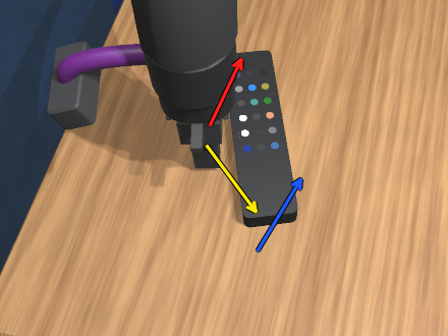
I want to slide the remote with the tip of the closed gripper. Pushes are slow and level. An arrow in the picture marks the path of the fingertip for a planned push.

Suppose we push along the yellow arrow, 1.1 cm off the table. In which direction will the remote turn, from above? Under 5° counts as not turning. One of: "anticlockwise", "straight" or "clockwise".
anticlockwise
